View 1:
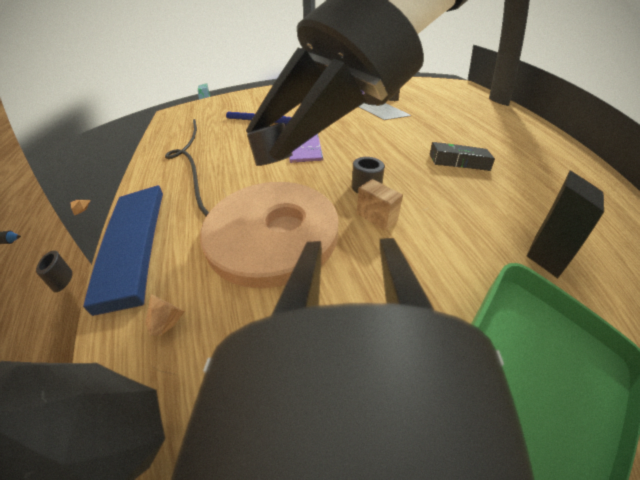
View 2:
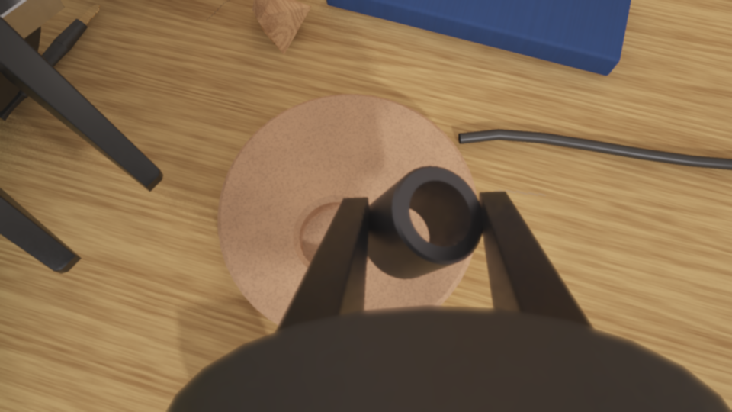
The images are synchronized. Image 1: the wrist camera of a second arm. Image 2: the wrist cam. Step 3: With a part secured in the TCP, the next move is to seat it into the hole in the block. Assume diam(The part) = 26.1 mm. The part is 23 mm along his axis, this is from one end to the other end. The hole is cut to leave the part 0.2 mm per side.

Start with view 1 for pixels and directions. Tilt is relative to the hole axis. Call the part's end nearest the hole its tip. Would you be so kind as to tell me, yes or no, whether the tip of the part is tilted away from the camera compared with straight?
No
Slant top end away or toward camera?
toward
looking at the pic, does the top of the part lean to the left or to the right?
left
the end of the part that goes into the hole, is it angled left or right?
right
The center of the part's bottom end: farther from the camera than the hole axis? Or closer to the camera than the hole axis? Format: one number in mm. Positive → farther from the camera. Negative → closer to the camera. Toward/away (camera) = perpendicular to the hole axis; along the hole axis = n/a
23.7
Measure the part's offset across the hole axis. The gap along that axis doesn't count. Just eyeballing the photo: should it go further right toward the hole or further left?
It should go further right.
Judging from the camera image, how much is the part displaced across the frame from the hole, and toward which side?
1.4 mm toward the left
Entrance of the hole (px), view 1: (283, 216)
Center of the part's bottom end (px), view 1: (274, 159)
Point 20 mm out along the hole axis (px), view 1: (280, 192)
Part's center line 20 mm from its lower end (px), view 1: (266, 131)
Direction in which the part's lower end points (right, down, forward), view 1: [0.23, 0.86, 0.45]
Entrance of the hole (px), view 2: (335, 235)
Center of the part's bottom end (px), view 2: (402, 235)
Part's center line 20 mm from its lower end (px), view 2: (435, 216)
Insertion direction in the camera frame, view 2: [0.02, 0.31, 0.95]
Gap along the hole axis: 31.4 mm
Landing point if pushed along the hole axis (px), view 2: (397, 258)
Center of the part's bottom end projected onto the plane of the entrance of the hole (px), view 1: (279, 196)
